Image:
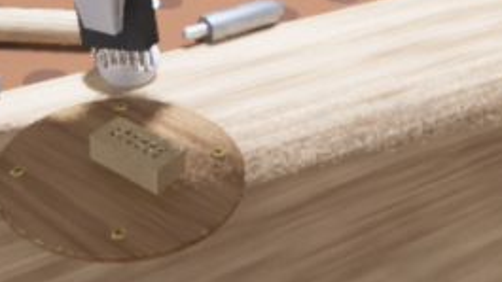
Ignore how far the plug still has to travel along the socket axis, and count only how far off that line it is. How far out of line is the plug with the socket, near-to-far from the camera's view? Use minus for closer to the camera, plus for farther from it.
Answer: +3.0 mm
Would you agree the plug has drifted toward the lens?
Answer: No
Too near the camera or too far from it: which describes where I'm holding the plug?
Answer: Too far from it.
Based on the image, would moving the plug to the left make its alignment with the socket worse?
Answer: Yes
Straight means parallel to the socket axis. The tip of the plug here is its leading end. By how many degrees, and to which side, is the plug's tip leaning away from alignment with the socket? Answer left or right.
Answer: 7.7 degrees, right
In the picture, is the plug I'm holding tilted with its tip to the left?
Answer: No
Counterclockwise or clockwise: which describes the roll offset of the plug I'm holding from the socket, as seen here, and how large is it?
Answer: Counterclockwise, 11.1°.
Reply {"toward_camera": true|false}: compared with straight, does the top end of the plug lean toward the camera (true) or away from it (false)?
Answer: {"toward_camera": false}
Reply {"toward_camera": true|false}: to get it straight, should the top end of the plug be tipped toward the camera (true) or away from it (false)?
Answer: {"toward_camera": true}
